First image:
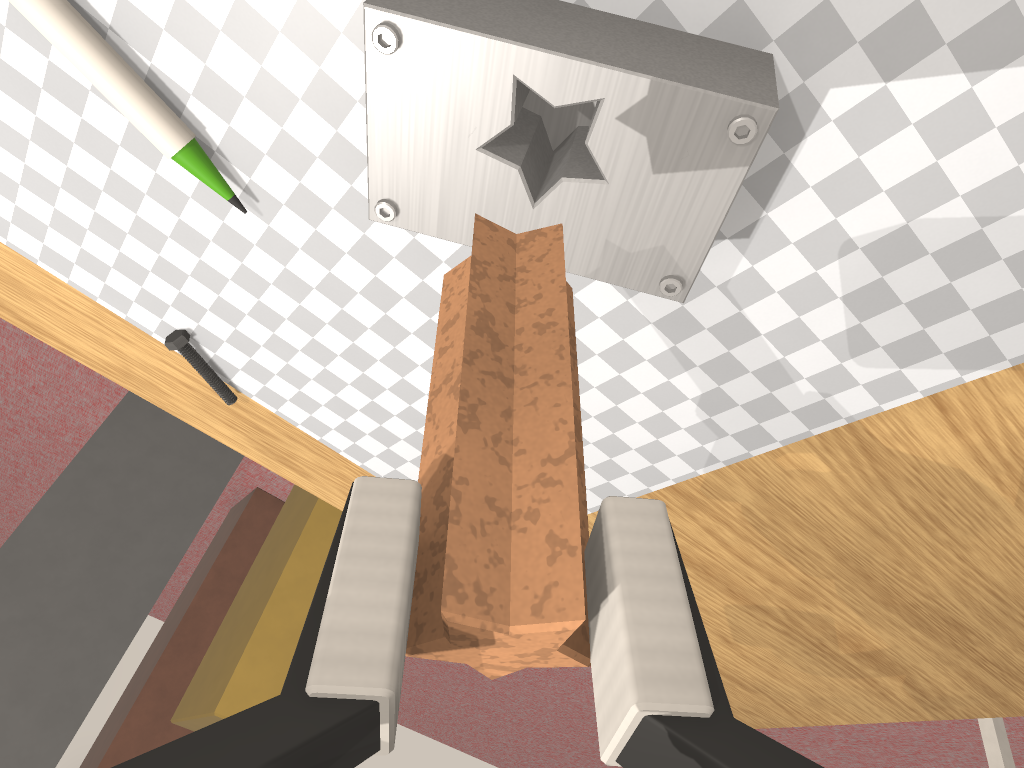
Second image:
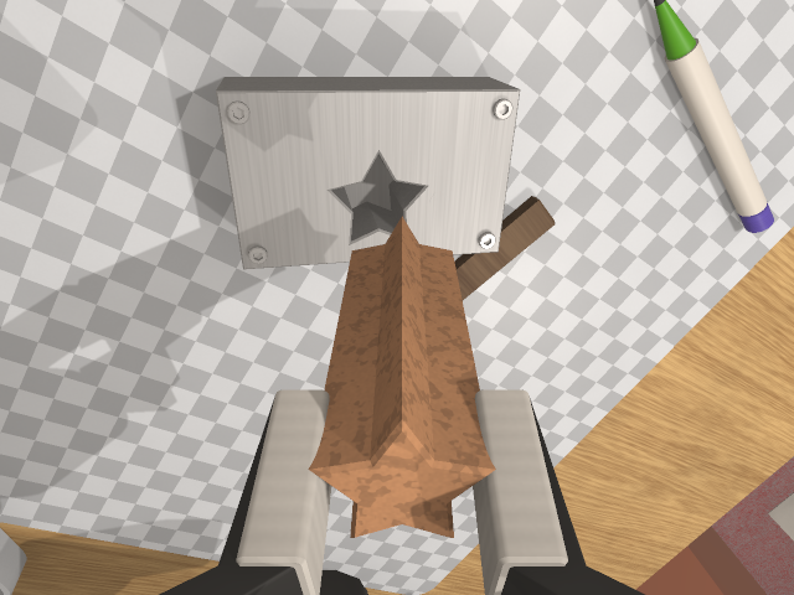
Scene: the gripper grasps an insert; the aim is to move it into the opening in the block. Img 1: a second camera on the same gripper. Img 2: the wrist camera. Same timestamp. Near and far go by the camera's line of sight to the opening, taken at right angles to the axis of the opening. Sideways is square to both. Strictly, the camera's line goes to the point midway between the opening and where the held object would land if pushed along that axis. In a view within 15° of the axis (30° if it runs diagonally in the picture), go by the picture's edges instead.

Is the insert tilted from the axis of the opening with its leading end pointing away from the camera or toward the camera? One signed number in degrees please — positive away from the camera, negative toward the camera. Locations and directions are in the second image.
5
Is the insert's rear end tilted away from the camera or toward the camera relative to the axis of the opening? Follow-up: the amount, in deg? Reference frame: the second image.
toward, 5 degrees
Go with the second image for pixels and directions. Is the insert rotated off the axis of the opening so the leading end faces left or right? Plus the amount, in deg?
right, 11 degrees
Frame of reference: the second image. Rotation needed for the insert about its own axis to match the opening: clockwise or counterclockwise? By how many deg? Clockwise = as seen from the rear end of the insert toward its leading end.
clockwise, 1 degree
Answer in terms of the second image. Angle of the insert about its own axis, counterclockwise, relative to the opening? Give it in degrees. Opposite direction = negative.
1
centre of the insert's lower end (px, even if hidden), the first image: (511, 263)
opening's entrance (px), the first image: (546, 146)
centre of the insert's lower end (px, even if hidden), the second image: (402, 264)
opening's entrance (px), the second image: (378, 203)
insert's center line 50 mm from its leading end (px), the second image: (402, 393)
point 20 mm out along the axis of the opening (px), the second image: (390, 227)
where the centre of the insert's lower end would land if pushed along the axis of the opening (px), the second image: (374, 204)
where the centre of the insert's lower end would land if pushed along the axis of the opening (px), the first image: (552, 147)
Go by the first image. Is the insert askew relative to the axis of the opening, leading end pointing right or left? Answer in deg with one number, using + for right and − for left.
-12
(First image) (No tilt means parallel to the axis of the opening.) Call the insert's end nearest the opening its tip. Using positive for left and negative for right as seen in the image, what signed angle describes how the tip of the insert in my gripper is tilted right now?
12°
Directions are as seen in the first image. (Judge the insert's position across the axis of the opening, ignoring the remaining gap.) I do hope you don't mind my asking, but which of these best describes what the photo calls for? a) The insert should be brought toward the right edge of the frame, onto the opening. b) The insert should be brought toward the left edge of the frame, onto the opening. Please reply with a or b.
b
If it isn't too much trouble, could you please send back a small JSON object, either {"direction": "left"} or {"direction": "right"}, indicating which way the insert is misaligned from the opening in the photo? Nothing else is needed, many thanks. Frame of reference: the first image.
{"direction": "right"}
